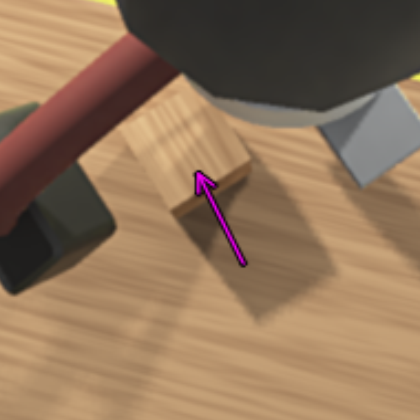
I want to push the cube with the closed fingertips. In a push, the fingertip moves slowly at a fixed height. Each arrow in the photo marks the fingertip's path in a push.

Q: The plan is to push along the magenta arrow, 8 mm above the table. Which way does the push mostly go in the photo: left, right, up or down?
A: up

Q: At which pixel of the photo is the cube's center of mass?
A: (187, 151)

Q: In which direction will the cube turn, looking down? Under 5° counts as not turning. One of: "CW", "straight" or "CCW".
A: straight
